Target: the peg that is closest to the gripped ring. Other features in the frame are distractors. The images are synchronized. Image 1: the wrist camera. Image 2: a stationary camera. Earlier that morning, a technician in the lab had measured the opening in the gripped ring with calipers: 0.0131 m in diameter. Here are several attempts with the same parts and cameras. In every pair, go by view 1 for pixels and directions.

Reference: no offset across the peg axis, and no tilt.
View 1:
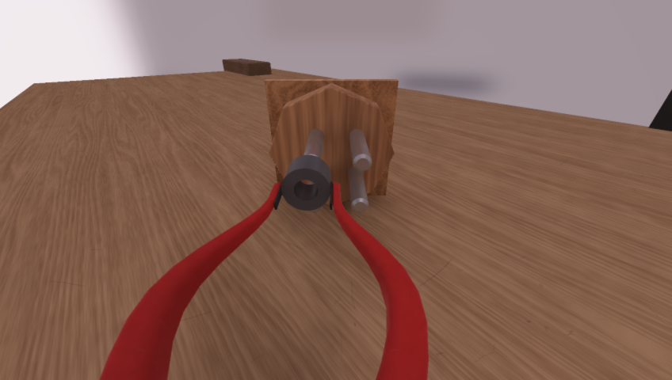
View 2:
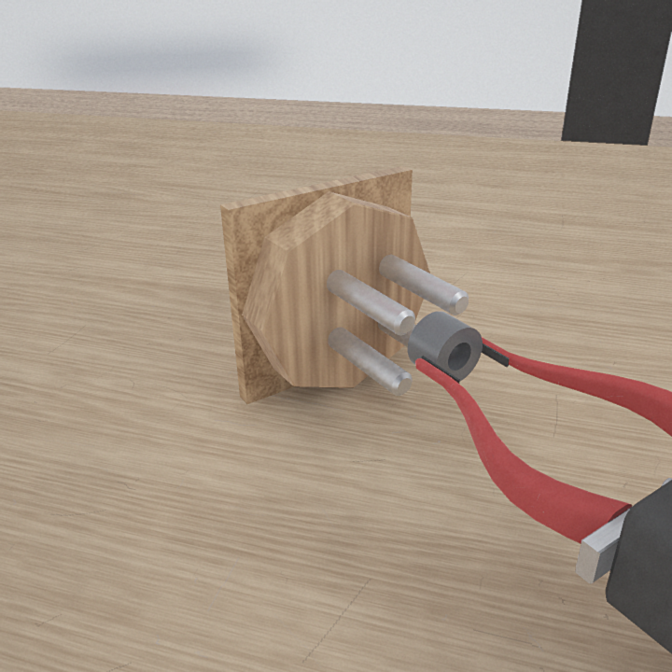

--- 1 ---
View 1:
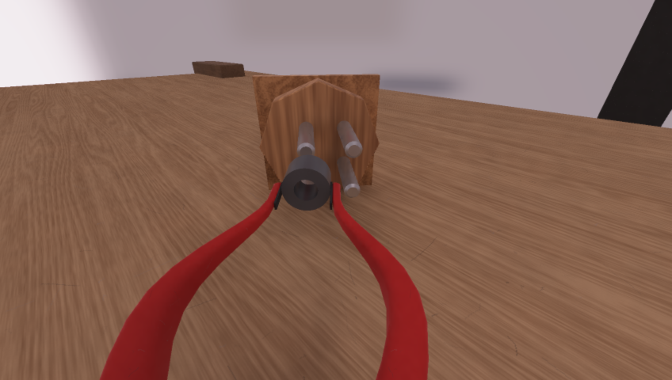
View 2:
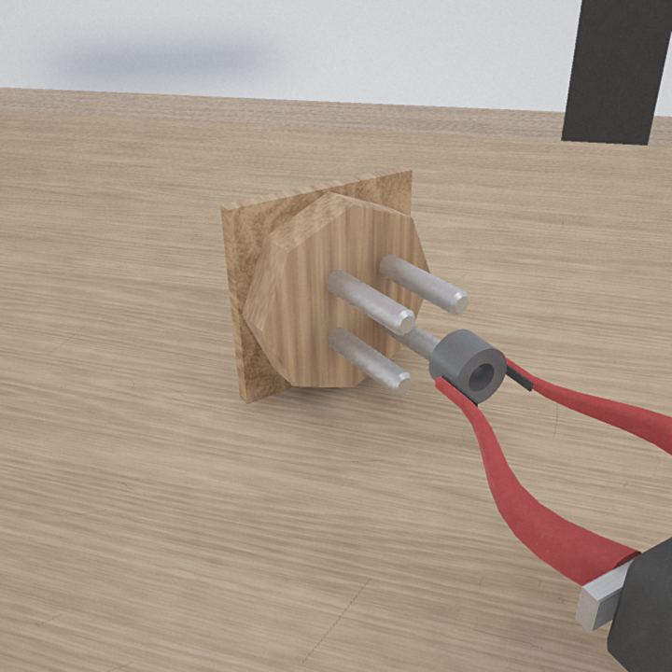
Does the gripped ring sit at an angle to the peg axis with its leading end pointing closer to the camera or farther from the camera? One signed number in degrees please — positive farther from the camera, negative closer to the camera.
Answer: -1
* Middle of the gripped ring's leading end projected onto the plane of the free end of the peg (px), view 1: (308, 156)
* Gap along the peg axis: 29 mm
